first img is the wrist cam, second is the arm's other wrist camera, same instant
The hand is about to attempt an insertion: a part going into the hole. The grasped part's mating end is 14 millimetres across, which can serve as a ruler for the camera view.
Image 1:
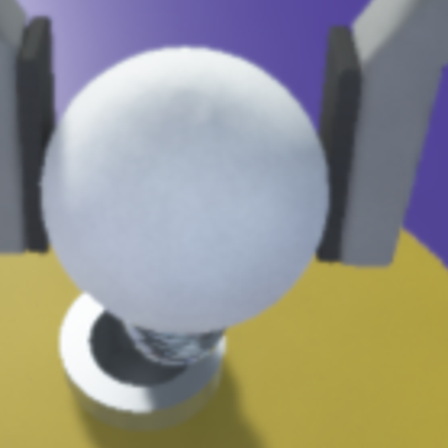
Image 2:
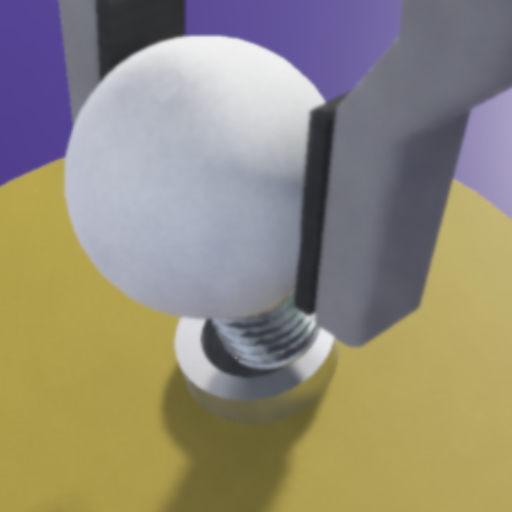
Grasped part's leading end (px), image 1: (175, 319)
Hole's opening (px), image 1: (142, 339)
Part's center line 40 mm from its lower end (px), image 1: (188, 148)
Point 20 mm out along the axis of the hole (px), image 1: (141, 252)
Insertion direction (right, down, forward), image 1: [0.00, 0.59, 0.80]
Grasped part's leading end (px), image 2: (272, 325)
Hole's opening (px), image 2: (253, 332)
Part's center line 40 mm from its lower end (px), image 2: (184, 131)
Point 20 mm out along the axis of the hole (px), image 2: (227, 236)
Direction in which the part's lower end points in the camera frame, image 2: [0.27, 0.55, 0.79]
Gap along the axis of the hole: 5 mm
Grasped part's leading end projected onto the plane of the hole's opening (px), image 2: (277, 347)
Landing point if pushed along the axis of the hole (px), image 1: (175, 339)
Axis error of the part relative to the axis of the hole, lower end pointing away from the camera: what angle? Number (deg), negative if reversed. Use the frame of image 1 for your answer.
8
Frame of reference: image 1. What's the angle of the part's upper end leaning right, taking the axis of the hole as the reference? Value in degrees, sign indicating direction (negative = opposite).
1
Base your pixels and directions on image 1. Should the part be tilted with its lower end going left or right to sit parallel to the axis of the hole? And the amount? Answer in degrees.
Right, 1°
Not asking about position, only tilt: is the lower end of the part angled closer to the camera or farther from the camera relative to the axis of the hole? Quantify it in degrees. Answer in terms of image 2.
Farther, 5°
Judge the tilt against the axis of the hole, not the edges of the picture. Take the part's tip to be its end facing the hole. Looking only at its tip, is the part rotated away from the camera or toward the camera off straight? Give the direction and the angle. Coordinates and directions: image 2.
Away from the camera, 5°
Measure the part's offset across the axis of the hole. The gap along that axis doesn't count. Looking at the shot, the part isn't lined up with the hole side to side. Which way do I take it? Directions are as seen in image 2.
Left
